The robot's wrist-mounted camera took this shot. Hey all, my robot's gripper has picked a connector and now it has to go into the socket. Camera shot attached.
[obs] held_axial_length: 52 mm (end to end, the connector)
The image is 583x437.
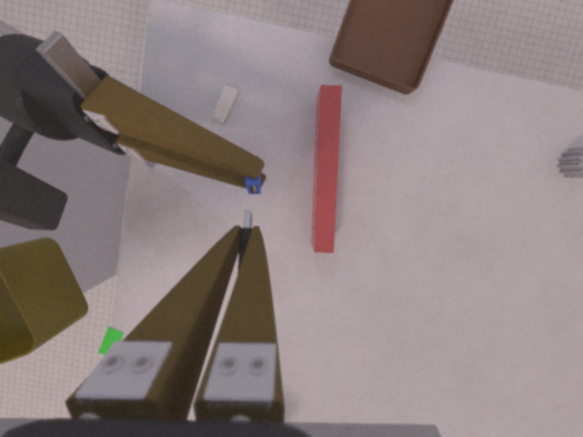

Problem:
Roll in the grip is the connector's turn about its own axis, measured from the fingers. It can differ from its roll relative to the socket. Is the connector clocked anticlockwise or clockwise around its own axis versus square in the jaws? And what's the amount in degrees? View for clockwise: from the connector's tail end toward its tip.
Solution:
Unclear from this view: probably between 19.0° clockwise and 9.0° anticlockwise. I'd look again from closer, or from another side.
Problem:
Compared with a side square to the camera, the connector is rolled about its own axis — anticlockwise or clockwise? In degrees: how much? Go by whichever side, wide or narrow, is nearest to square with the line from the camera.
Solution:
Hard to tell from this view: somewhere between 6.0° clockwise and 22.0° anticlockwise. A closer look or another angle would help.
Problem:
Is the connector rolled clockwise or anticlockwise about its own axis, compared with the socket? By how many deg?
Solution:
Hard to tell from this view: somewhere between 22.0° clockwise and 5.0° anticlockwise. I'd look again from closer, or from another side.
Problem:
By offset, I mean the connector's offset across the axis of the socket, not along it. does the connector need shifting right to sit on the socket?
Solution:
yes
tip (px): [248, 212]
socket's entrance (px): [253, 189]
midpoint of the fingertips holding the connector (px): [247, 234]
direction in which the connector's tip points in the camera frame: [0.02, -0.97, 0.25]
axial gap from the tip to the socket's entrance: 17 mm
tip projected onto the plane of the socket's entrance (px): [248, 190]
